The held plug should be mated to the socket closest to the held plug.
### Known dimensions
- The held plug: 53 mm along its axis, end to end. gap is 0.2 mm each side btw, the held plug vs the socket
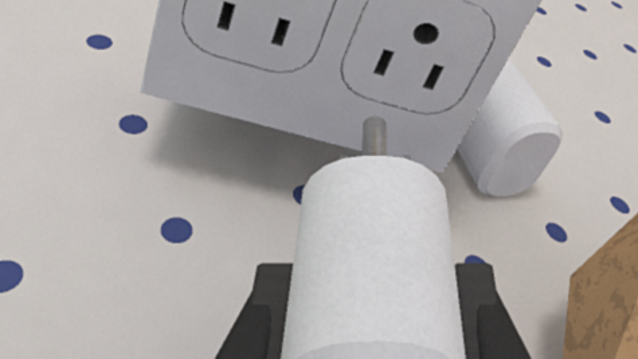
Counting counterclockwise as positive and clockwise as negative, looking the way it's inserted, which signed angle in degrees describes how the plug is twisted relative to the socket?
20°

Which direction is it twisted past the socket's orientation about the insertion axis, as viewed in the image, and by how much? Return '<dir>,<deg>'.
counterclockwise,20

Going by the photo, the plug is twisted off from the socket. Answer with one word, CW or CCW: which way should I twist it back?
CW

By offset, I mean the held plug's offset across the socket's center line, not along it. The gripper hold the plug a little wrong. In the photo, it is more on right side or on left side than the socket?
Left side

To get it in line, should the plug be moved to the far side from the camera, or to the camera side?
To the camera side, 2.4 mm.

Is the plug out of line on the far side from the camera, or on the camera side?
On the far side from the camera, 2.4 mm.
